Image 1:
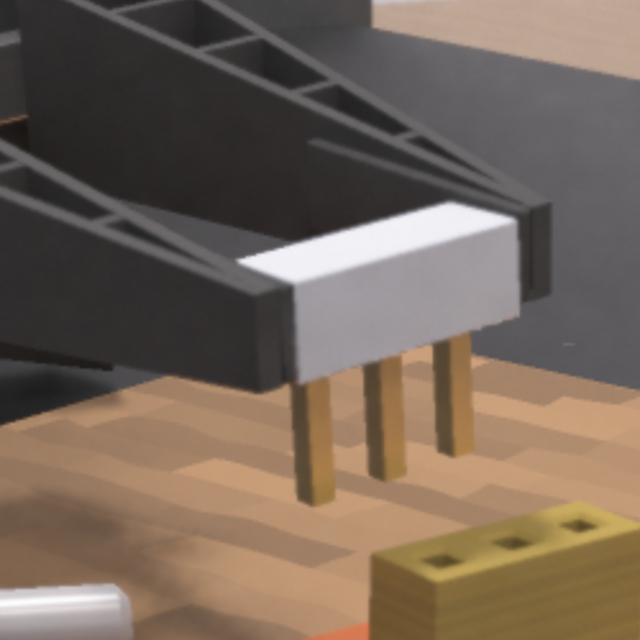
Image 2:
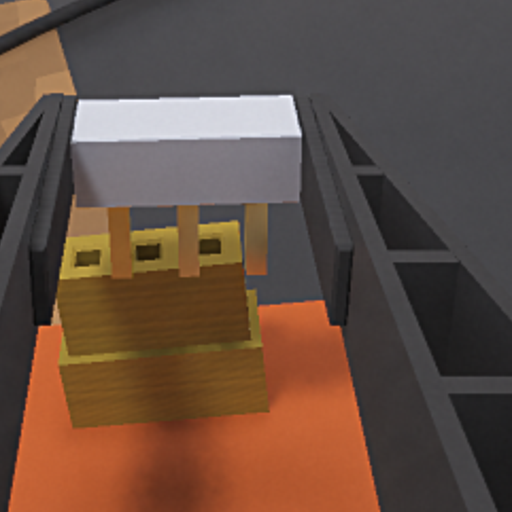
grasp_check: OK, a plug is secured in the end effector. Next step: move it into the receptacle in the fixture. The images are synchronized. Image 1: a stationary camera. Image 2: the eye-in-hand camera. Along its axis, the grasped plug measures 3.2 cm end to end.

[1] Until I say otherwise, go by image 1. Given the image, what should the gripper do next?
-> Tilt the plug's top 4° to the right and 4° further from the camera, pivoting on its leading end. Move the plug 17 mm to the right and 5 mm nearer to the camera. Then guide it straight in.
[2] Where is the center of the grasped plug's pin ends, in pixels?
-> (387, 475)
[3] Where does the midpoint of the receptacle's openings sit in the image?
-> (512, 539)
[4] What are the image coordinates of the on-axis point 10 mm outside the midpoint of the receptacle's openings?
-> (515, 465)
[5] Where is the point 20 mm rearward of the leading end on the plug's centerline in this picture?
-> (380, 330)
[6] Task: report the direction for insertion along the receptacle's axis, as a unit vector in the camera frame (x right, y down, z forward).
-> [-0.02, 0.97, 0.24]
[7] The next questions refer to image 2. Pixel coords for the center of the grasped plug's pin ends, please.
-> (189, 270)
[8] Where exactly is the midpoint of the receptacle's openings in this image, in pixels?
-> (147, 249)
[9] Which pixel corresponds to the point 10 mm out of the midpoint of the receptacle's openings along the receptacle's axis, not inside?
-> (140, 208)
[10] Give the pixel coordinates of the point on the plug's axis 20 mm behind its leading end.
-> (186, 177)
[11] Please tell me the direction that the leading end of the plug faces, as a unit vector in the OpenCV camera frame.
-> [0.03, 0.90, 0.43]
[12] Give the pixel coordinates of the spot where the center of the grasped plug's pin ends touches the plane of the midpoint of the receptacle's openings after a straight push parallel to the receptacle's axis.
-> (193, 297)
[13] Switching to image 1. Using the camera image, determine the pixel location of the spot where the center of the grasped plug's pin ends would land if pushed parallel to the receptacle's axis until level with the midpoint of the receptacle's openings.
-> (386, 521)
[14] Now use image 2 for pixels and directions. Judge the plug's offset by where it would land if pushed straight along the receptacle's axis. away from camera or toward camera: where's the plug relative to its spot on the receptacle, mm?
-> toward camera, 16 mm
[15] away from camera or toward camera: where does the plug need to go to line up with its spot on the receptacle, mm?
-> away from camera, 16 mm
